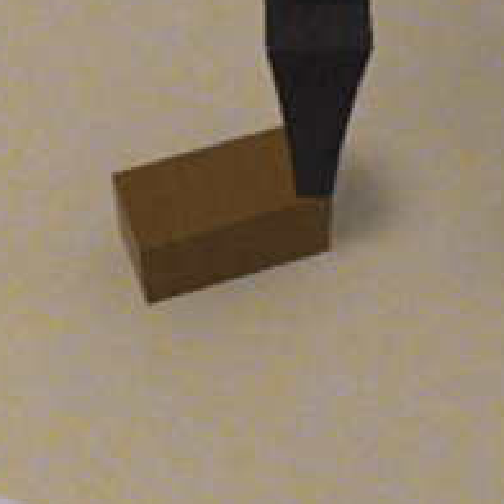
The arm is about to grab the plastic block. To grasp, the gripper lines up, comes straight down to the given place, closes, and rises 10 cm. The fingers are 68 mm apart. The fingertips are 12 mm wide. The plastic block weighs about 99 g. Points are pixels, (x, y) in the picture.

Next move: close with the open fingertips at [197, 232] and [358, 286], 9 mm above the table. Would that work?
No
